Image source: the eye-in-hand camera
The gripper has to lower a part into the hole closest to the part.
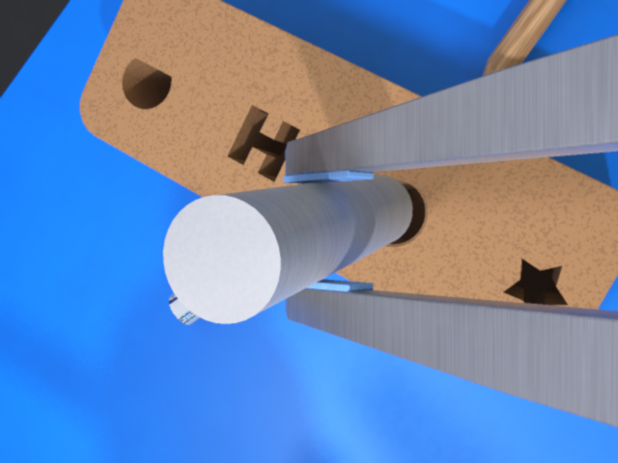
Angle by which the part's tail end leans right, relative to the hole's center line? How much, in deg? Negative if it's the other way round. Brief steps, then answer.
Tip at (377, 209)
50 mm back along its center line: (320, 227)
If it were straight, that would be at (330, 203)
The difference has a component of 9.9 px left
At about 4.43 px/mm, that's 9.9 / 4.43 = 2.2 mm
Its tail end leans asin(2.2 / 50) = 3° that way, so its tip points right
=> -3
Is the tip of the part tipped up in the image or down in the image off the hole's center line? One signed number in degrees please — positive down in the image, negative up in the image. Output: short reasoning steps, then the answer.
Tip at (377, 209)
50 mm back along its center line: (320, 227)
If it were straight, that would be at (330, 203)
The difference has a component of 24.8 px down in the image
At about 4.6 px/mm, that's 24.8 / 4.6 = 5.4 mm
Its tail end leans asin(5.4 / 50) = 6° that way, so its tip points up in the image
=> -6
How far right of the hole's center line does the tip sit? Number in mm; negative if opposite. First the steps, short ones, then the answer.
Tip at (377, 209), hole at (392, 211)
Gap along the axis ≈ 22.9 mm
Pushed straight in, it lands at (392, 211)
Its miss has a component of 0.0 px right
Scale that way ≈ 3.15 px/mm
Offset = 0.0 / 3.15 = 0.0 mm
=> 0.0
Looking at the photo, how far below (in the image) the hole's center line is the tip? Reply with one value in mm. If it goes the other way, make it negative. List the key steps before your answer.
Tip at (377, 209), hole at (392, 211)
Gap along the axis ≈ 22.9 mm
Pushed straight in, it lands at (392, 211)
Its miss has a component of 0.1 px down in the image
Scale that way ≈ 3.18 px/mm
Offset = 0.1 / 3.18 = 0.0 mm
=> 0.0
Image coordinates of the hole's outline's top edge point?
(392, 179)
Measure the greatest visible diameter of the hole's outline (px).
65 px
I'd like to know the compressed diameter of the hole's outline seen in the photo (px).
64 px
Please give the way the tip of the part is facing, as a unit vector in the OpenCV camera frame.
[0.33, -0.11, 0.94]
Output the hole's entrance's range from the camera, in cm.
22.6 cm
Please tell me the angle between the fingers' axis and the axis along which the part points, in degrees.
60 degrees
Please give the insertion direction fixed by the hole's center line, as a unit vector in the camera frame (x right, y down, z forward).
[0.29, 0.00, 0.96]
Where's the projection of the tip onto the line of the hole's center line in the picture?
(377, 209)
